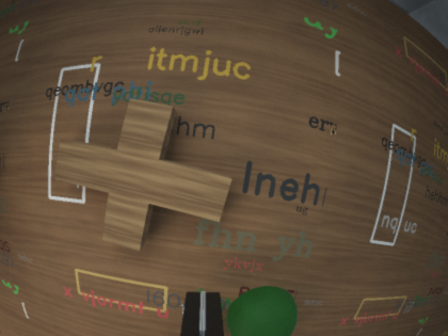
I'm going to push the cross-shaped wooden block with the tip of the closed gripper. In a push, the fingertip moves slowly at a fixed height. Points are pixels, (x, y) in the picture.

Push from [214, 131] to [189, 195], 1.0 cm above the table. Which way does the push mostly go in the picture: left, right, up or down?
down

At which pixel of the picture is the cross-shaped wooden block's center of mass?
[136, 175]

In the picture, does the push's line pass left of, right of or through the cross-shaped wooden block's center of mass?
Right of it

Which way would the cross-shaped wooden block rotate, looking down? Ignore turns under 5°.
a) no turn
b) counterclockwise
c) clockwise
c
